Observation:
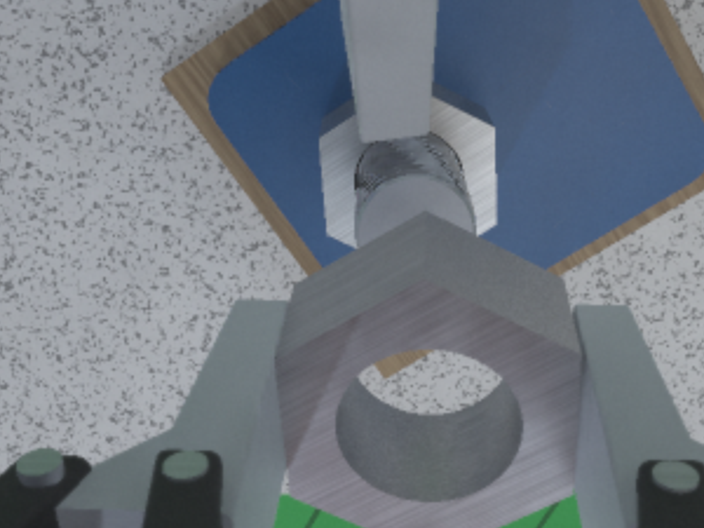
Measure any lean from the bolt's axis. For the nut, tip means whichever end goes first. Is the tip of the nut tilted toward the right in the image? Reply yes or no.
yes
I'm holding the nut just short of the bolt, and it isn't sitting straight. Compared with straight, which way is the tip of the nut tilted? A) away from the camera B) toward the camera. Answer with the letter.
B
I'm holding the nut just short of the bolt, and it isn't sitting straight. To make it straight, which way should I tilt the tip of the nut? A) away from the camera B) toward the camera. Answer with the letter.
A
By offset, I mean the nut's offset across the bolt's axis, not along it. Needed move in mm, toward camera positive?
1.2 mm
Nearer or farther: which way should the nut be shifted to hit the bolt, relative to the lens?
Nearer
